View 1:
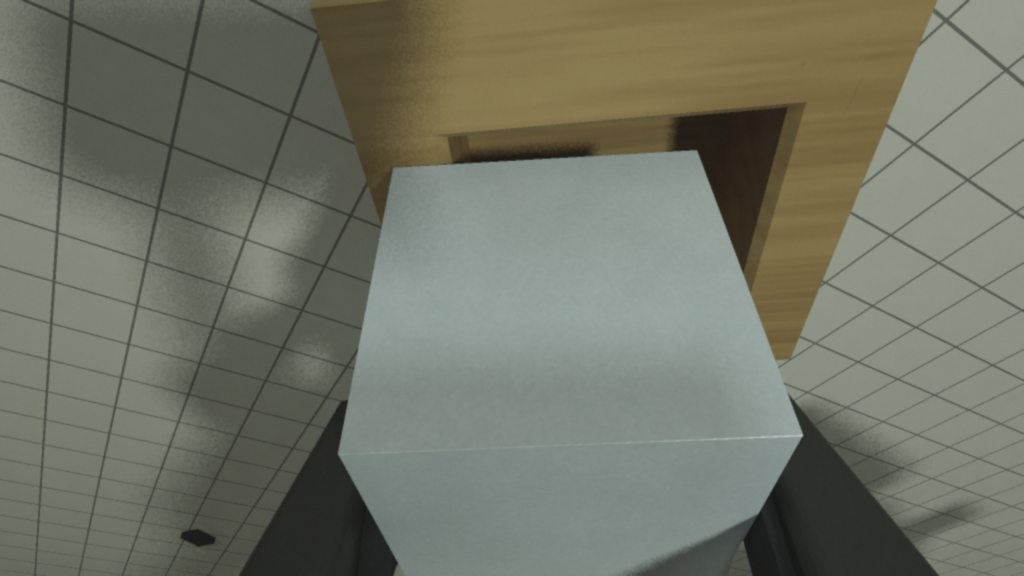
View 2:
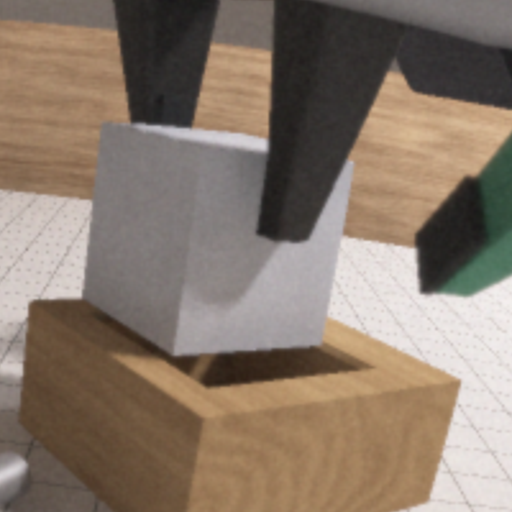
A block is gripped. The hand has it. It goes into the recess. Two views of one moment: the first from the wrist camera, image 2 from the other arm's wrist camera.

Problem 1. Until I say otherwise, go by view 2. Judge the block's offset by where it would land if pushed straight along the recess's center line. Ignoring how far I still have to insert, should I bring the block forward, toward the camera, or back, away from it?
I should bring it forward.

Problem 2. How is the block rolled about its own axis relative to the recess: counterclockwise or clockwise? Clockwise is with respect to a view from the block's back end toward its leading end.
clockwise
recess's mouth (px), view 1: x=611, y=251
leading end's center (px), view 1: x=546, y=265
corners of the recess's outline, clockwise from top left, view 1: x=446, y=143, x=791, y=113, x=732, y=329, x=486, y=346
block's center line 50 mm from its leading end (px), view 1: x=562, y=488
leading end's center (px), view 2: x=199, y=320
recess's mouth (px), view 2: x=229, y=339
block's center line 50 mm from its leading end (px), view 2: x=222, y=163
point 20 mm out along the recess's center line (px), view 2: x=239, y=275
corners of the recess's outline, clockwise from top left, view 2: x=93, y=313, x=244, y=305, x=367, y=366, x=209, y=385
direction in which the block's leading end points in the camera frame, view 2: [-0.11, 0.93, 0.36]
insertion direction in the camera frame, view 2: [-0.10, 0.93, 0.36]
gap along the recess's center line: 1.3 mm
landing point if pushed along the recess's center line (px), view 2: x=198, y=324
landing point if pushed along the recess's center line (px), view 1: x=546, y=260

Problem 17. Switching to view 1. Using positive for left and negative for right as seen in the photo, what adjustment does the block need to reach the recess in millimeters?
-14.1 mm

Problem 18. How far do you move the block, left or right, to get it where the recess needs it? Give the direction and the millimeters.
14.1 mm right
